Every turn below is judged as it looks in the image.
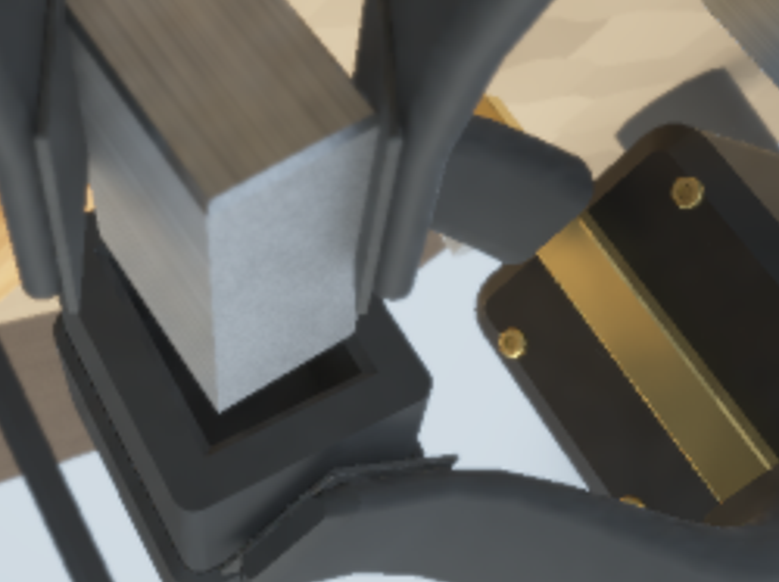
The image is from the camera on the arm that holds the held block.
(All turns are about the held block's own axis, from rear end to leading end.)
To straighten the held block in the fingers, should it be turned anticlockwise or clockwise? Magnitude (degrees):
clockwise, 32 degrees
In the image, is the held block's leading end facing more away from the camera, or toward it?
away
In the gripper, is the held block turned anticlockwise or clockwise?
anticlockwise
